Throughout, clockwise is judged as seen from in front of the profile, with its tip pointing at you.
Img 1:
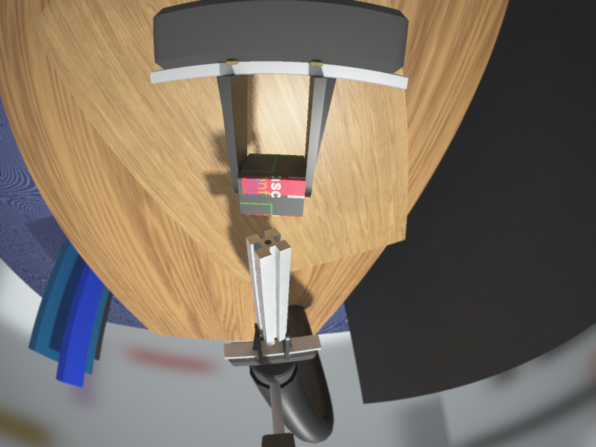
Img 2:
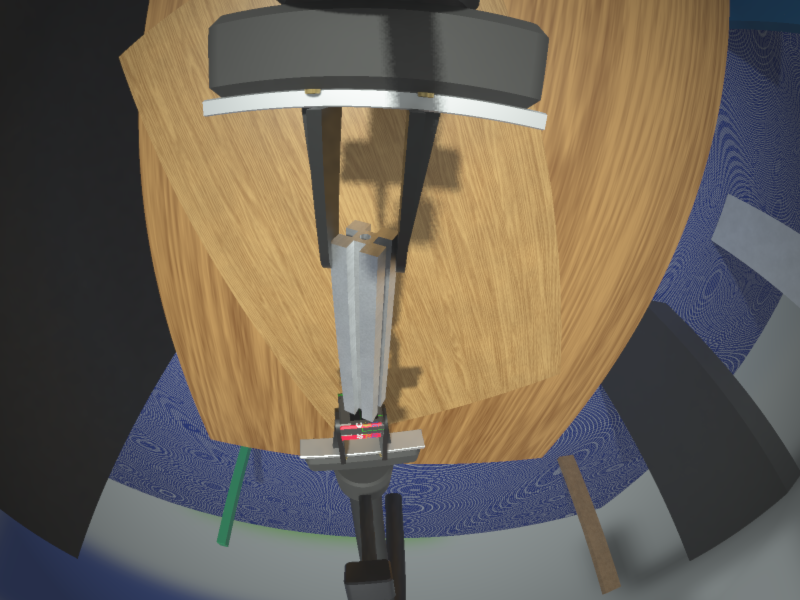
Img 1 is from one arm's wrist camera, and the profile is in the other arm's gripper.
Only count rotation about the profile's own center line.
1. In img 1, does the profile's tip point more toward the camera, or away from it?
Toward
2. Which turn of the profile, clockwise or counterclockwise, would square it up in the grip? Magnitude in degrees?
Clockwise, 22°
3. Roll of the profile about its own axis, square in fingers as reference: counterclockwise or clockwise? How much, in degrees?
Counterclockwise, 22°
